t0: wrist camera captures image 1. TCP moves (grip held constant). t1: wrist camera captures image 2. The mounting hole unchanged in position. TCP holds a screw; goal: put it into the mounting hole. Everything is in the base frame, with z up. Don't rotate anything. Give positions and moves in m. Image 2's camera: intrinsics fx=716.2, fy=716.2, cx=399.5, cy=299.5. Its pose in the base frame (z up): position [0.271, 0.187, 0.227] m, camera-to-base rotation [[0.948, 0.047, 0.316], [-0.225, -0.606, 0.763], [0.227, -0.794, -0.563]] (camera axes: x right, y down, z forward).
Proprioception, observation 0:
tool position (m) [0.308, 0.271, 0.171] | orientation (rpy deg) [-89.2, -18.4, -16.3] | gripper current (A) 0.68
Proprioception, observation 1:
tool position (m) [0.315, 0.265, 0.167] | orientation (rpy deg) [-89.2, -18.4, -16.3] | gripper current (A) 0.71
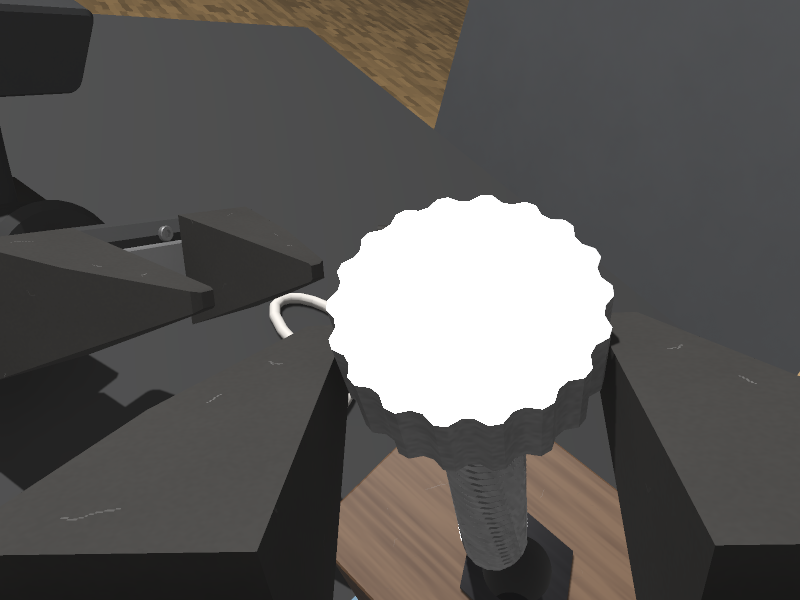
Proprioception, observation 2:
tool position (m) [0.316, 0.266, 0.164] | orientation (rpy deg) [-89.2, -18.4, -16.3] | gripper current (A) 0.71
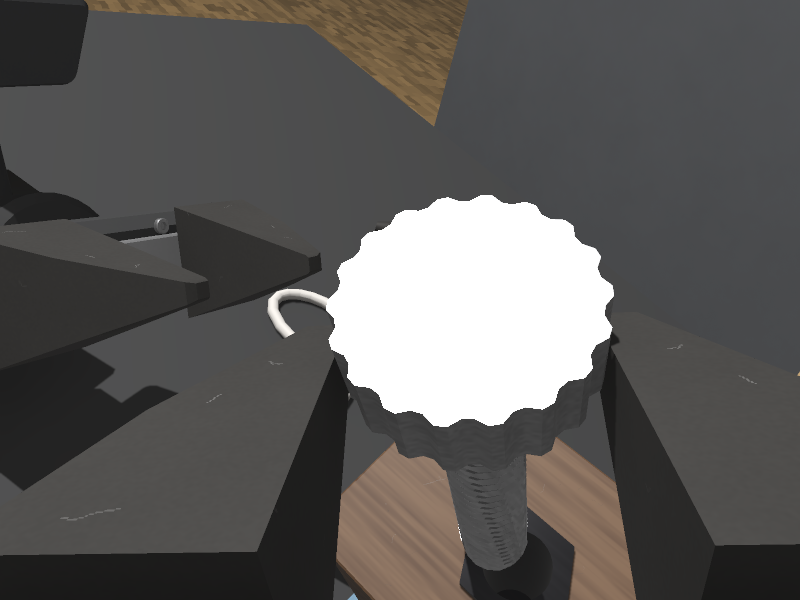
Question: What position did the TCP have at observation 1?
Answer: [0.315, 0.265, 0.167]

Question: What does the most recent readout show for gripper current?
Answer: 0.71 A
